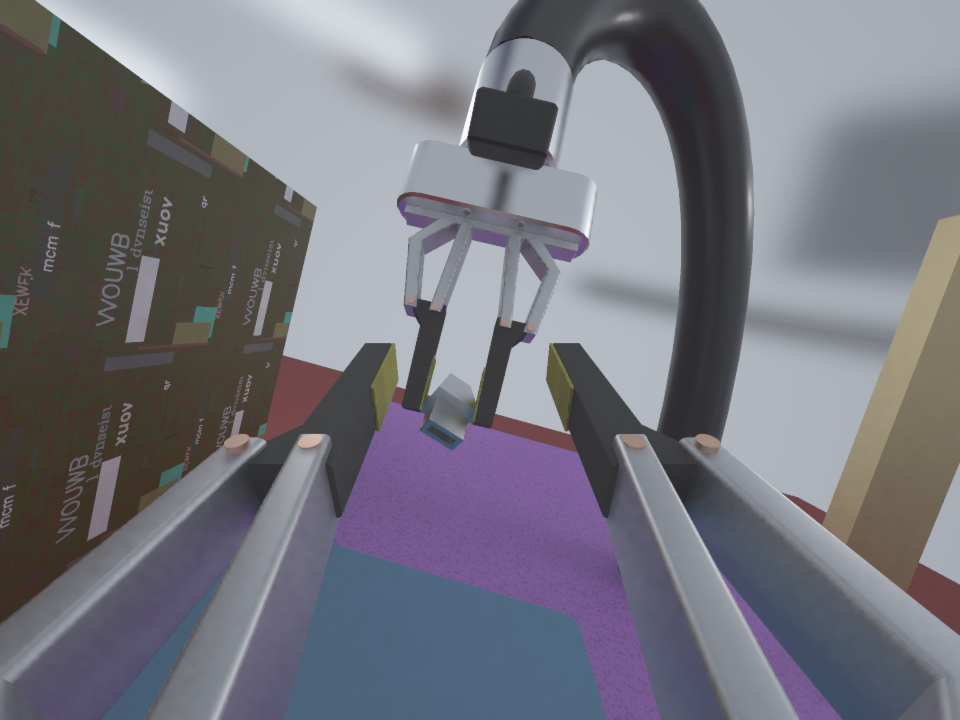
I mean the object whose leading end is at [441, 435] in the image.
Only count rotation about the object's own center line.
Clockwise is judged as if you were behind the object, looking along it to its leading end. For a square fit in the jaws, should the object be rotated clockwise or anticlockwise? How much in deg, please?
25° clockwise
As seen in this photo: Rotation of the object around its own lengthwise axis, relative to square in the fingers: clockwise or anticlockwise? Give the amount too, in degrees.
25° clockwise
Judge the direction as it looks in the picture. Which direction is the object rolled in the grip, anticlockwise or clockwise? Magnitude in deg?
25° clockwise
